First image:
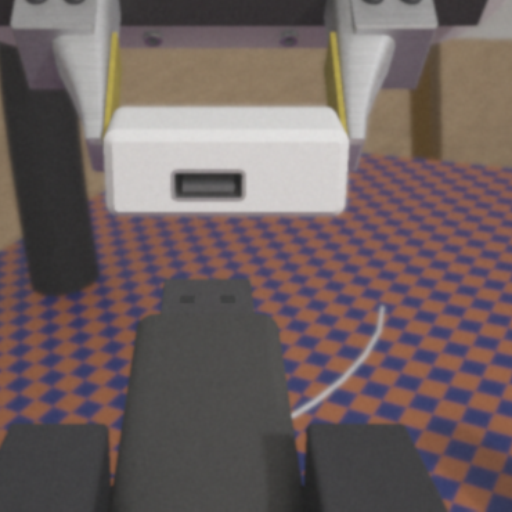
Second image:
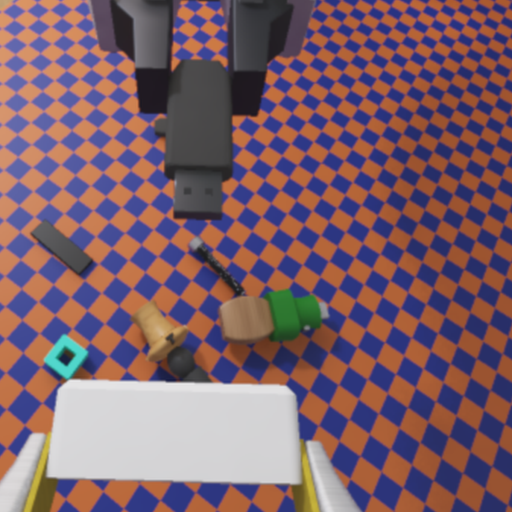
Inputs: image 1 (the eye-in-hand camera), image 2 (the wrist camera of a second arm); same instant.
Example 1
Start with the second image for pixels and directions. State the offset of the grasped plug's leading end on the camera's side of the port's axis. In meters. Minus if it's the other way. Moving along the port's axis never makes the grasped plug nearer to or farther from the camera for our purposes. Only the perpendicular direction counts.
0.0001
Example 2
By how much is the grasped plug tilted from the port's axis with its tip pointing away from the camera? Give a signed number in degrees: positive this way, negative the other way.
0.0
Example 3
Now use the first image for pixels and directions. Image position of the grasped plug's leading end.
(207,292)
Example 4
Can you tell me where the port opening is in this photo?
(208,185)
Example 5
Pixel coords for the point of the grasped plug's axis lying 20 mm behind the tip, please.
(207,379)
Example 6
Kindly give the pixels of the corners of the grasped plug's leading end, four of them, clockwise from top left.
(163,278), (251,278), (250,306), (164,306)
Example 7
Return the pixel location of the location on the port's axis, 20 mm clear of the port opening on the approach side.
(208,232)
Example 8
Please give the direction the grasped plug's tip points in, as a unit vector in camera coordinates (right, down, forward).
[0.00, -0.32, 0.95]
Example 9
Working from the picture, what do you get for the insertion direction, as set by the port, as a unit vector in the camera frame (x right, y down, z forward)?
[0.00, -0.32, 0.95]
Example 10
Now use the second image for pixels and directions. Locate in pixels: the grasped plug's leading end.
(197,216)
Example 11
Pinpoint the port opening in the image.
(193,390)
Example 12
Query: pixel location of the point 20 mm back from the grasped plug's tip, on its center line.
(198,147)
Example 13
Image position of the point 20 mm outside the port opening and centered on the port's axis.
(195,294)
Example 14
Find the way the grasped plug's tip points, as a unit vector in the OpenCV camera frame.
[-0.02, 0.85, -0.52]
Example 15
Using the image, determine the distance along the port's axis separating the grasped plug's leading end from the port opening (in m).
0.0395
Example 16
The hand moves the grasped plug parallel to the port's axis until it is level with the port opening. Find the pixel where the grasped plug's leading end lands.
(194,390)
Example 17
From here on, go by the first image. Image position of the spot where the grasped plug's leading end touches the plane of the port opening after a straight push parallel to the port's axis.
(207,185)
